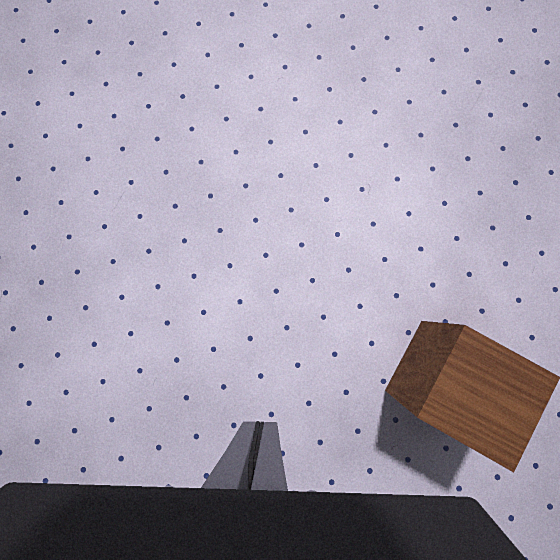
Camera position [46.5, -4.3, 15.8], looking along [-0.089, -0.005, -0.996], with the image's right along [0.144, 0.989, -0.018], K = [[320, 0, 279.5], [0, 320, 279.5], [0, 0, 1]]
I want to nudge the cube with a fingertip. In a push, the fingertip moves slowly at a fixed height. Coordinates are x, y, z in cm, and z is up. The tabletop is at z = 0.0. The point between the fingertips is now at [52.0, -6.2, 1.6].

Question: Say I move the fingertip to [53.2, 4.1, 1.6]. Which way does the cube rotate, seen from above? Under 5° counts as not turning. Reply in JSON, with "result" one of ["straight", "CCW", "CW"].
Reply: {"result": "CCW"}
